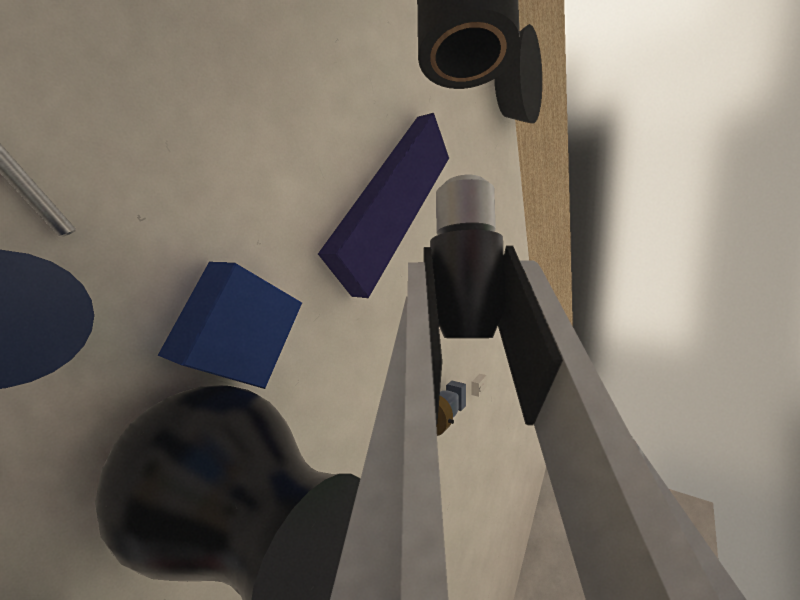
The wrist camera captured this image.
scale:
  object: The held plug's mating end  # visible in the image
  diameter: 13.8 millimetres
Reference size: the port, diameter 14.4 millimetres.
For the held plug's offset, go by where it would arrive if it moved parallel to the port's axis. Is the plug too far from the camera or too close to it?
Too far from the camera, by 8.0 mm.
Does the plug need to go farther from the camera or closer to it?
Closer to the camera, by 8.0 mm.
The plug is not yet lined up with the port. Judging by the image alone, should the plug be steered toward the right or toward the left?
Toward the right
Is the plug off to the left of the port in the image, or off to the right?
It's off to the left.
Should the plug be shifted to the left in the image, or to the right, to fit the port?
It should be shifted to the right.
